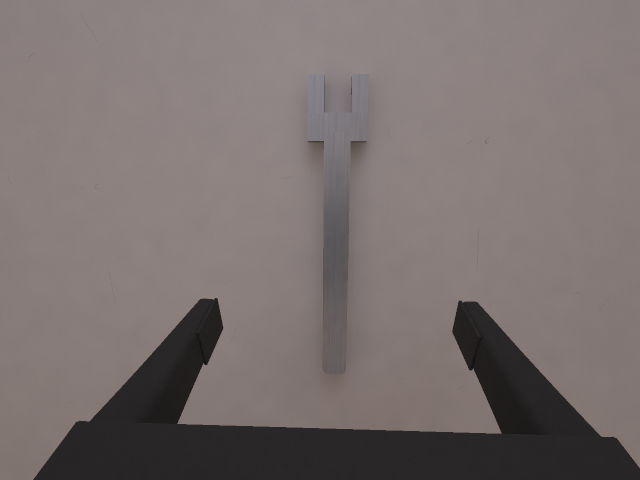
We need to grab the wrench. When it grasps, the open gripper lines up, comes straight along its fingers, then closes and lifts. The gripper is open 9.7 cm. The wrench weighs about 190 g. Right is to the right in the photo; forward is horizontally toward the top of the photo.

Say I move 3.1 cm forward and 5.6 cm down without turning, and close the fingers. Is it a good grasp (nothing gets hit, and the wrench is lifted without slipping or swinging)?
Yes

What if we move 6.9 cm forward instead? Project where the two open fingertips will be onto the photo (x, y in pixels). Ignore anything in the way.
(209, 143) and (471, 139)

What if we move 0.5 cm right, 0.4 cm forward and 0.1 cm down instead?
(231, 303) and (466, 305)

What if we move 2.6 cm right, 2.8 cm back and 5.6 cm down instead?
(298, 318) and (462, 320)

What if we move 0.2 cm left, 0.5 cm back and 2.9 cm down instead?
(237, 298) and (430, 300)
